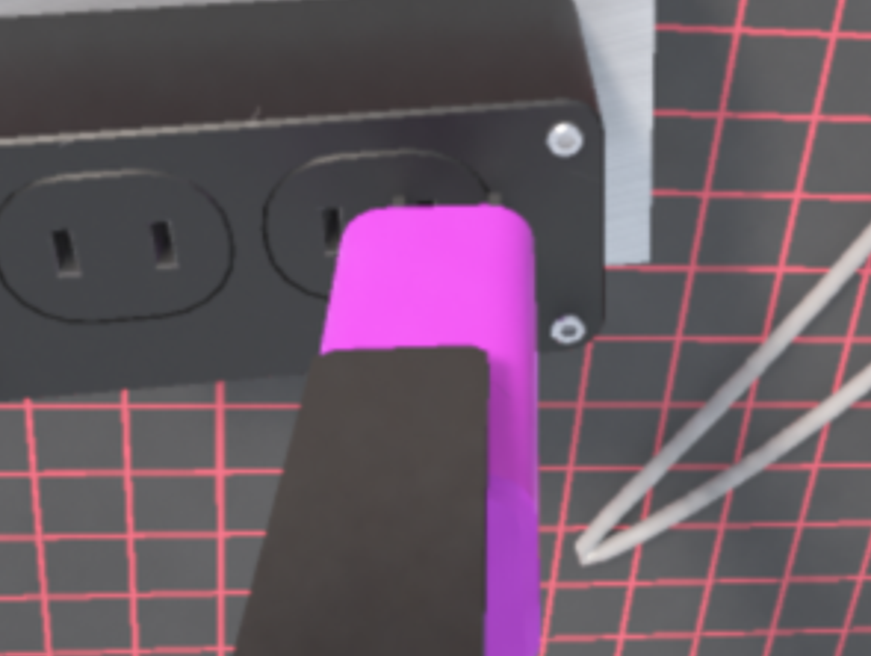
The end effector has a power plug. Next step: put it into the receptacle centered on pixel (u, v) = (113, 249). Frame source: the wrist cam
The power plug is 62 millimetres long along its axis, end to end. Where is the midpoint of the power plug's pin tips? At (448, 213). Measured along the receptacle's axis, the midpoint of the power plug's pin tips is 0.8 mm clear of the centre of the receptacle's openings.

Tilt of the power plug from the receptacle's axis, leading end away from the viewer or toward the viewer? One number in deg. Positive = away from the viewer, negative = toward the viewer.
+2
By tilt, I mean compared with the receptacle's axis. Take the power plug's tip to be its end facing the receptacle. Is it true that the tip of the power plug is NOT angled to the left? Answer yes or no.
yes
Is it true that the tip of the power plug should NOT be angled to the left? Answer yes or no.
no
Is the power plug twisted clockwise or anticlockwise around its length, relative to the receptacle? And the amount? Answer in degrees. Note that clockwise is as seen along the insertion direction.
0 deg
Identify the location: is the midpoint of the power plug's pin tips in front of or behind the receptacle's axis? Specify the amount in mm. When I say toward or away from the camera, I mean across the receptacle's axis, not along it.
in front, 11 mm
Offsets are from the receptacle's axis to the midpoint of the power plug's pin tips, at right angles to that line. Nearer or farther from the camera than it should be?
nearer
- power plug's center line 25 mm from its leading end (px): (438, 337)
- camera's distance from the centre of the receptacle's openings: 20.1 cm
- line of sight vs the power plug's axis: 36 deg
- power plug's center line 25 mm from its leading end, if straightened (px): (455, 343)
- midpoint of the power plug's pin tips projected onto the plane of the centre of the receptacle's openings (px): (448, 209)
